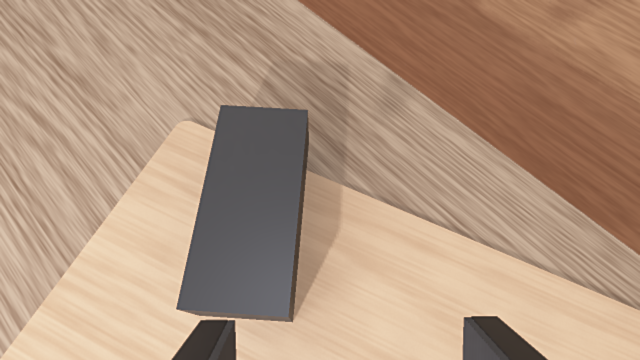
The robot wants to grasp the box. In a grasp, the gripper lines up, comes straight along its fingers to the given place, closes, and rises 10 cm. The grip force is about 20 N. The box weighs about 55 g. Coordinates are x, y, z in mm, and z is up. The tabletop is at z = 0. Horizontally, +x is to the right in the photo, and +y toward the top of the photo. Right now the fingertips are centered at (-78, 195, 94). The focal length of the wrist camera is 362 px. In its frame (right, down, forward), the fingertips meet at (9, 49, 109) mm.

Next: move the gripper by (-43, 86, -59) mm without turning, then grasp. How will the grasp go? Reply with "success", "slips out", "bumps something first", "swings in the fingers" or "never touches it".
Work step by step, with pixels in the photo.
Open fingertips: (194, 174) and (318, 173)
Their height above the table: 35 mm
Way in: clear.
The fingers overlap it by 6 mm from their tips.
Width at the pads: 52 mm
Once gripped, the pads press on it about 5° from head-on.
Weight: about 55 g
Center of mass: (255, 209)
The pads can hold that.
Answer: success

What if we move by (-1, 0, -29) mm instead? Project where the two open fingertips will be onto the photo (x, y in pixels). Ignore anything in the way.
(249, 346) and (431, 343)

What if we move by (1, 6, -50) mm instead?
(262, 330) and (419, 328)

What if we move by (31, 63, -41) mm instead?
(331, 201) and (473, 200)
